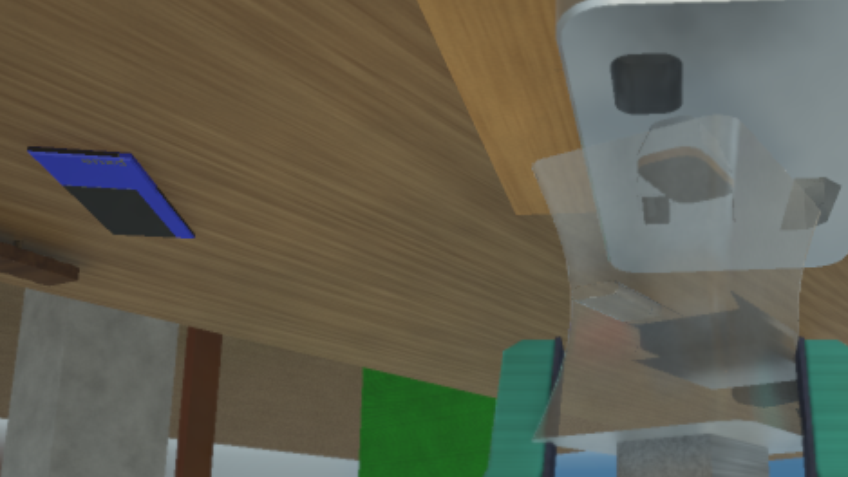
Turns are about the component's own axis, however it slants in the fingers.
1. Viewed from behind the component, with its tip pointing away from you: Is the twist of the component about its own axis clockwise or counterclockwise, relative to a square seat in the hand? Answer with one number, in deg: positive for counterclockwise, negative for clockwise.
26
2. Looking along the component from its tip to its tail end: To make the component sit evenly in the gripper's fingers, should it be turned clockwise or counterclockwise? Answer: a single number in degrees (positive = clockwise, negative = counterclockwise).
-26
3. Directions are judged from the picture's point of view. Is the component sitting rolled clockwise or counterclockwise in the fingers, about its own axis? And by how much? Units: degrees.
counterclockwise, 26°
